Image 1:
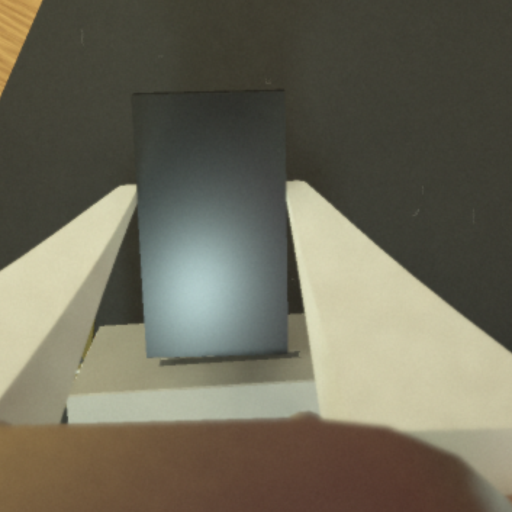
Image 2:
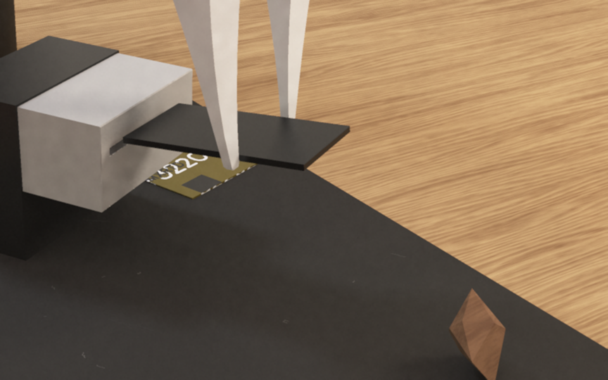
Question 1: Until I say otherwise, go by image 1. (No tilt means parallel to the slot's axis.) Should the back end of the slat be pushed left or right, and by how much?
Left, 2°
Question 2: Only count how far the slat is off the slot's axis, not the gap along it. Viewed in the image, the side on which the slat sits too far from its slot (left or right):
Left
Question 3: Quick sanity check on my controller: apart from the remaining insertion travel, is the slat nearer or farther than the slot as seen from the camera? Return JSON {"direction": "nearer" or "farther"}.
{"direction": "nearer"}
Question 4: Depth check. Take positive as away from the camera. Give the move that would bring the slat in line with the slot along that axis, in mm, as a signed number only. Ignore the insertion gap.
+5
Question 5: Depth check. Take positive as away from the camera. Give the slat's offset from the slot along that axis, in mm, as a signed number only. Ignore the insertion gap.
-5
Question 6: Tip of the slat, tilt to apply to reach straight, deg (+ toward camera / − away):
6°
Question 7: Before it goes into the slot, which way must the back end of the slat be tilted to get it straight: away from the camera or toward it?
The back end must be tilted 6° away from the camera.
